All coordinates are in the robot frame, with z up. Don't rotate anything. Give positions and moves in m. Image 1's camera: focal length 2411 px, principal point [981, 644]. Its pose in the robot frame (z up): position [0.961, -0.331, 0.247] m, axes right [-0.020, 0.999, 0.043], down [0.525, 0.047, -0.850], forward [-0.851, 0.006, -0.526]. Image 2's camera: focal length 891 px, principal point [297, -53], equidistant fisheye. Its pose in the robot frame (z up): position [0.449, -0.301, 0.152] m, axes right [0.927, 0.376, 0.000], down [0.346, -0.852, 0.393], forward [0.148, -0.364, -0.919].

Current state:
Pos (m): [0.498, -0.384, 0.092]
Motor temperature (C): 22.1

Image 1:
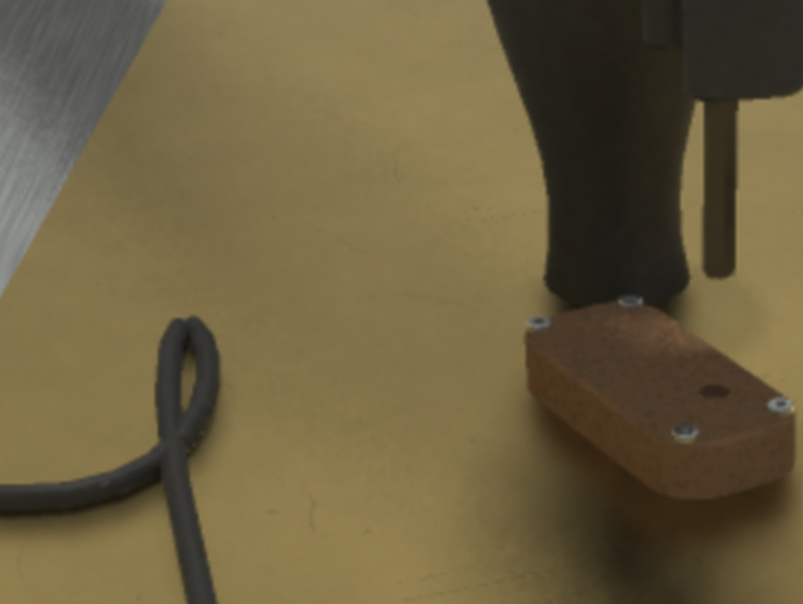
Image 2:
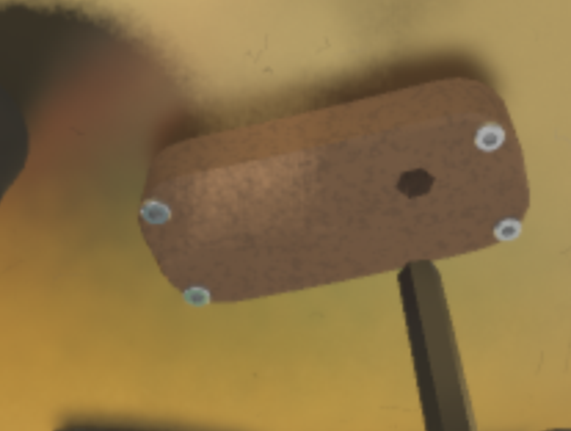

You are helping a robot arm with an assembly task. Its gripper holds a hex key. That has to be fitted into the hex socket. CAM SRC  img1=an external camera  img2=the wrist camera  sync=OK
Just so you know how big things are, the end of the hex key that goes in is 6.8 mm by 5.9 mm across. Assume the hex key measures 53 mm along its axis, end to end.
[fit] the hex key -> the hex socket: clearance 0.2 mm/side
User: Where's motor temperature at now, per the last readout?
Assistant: 22.1 C
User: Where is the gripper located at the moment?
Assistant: [0.498, -0.384, 0.092]
